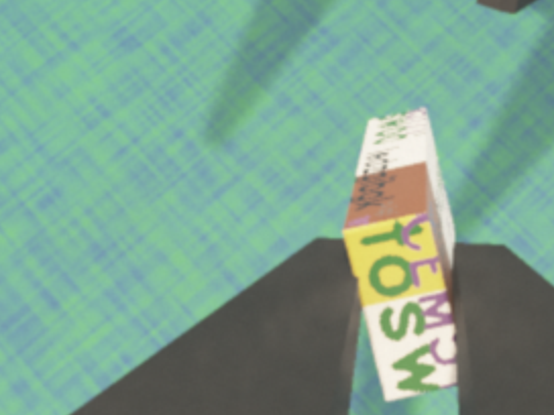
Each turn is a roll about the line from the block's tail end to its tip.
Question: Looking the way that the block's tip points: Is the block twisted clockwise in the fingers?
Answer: no
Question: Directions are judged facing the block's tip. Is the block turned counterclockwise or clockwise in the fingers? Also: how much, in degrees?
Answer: clockwise, 15 degrees
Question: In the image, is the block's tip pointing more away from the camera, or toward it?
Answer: away
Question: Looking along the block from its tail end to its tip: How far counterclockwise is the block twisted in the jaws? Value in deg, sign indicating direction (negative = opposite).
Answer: +15
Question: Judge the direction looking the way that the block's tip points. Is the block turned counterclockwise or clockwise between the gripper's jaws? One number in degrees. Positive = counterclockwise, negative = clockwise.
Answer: +15
